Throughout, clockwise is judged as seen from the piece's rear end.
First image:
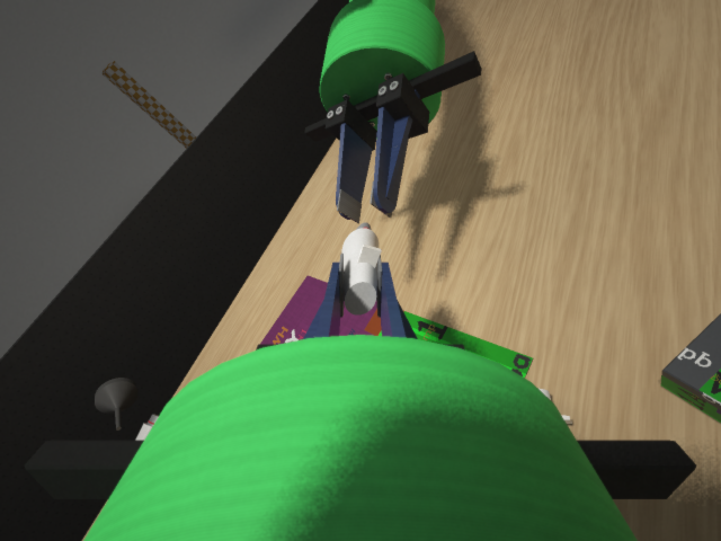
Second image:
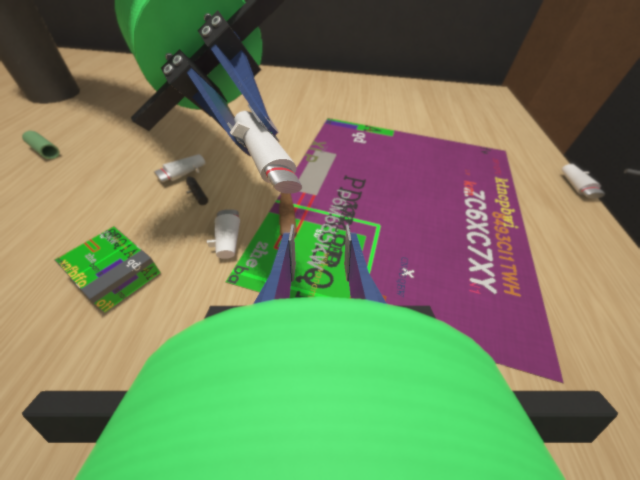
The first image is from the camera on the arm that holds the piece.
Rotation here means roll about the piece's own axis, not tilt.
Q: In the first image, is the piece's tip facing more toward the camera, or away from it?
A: away

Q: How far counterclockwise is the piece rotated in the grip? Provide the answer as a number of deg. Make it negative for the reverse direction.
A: -17

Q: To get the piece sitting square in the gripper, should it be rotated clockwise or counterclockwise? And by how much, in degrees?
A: 17° counterclockwise
